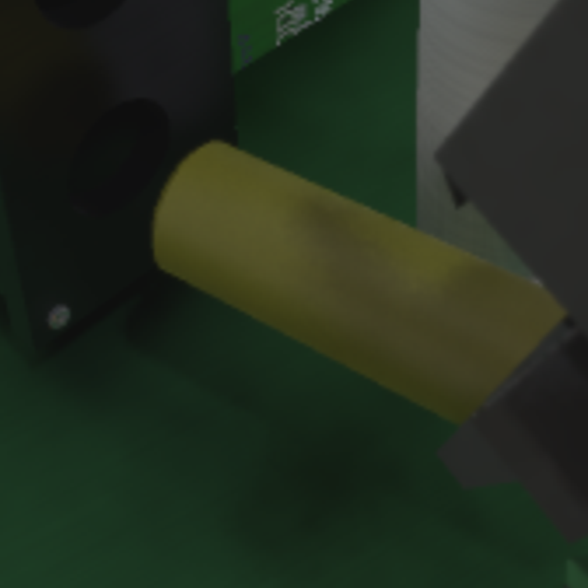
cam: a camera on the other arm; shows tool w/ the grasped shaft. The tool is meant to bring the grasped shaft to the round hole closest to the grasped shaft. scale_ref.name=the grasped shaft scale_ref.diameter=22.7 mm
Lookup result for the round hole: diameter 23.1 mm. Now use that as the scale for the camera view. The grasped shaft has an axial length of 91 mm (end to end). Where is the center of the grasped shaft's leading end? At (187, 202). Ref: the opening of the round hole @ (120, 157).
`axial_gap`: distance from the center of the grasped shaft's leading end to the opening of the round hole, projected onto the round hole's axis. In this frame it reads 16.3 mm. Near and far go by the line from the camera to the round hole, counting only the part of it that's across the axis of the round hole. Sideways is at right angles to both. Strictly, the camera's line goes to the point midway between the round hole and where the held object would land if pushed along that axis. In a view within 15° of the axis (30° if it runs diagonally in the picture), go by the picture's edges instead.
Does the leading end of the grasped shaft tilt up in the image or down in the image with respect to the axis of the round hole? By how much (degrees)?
10° down

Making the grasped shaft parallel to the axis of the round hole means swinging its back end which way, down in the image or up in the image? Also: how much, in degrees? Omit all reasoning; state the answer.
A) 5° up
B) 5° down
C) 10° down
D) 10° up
C

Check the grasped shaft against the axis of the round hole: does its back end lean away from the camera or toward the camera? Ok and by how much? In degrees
7° away

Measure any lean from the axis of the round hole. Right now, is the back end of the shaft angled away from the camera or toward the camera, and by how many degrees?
Away from the camera, 7 degrees
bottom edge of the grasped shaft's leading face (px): (159, 257)
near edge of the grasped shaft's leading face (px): (166, 184)
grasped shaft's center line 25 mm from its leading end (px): (319, 267)
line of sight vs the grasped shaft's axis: 64°
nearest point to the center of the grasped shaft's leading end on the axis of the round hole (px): (183, 206)
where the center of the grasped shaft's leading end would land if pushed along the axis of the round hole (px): (124, 154)
